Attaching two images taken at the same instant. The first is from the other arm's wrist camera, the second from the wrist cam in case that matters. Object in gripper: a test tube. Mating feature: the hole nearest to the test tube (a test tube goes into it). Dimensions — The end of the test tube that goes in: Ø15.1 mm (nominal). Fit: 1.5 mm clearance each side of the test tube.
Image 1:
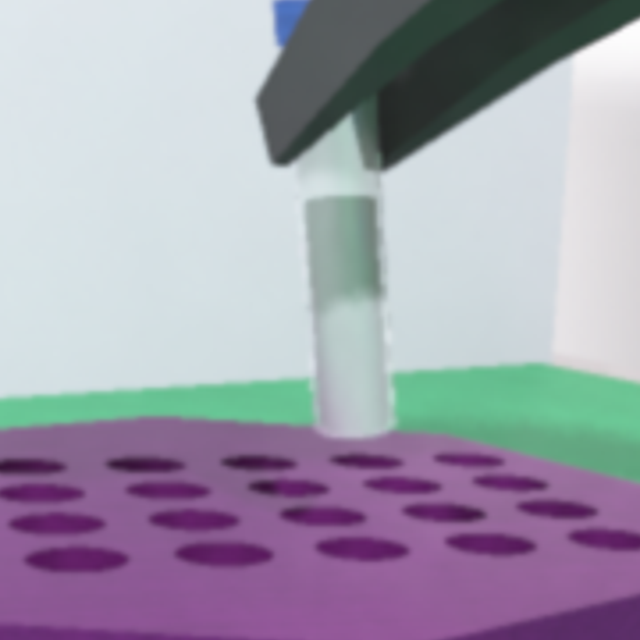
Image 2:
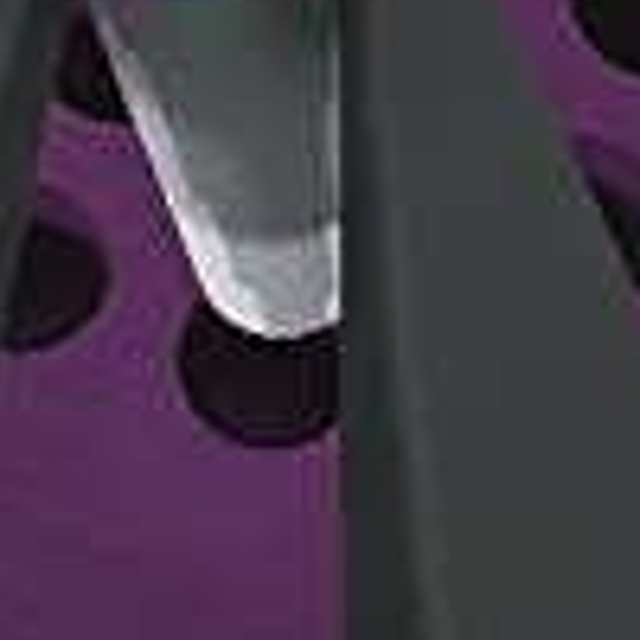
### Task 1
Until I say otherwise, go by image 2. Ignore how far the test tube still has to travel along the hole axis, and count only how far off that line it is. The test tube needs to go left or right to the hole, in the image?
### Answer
Right
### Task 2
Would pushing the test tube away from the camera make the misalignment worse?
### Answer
Yes
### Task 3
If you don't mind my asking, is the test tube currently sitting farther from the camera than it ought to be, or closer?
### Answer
farther
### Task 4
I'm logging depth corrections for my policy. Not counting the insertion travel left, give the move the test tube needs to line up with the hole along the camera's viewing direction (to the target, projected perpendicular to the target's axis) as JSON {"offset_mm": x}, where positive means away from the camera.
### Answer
{"offset_mm": -2.9}
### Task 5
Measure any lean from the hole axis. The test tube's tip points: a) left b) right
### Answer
b
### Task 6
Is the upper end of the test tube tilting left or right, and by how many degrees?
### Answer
Left, 8 degrees
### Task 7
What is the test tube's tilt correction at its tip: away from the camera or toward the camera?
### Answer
The tip needs 4° toward the camera.
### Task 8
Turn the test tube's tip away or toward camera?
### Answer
toward
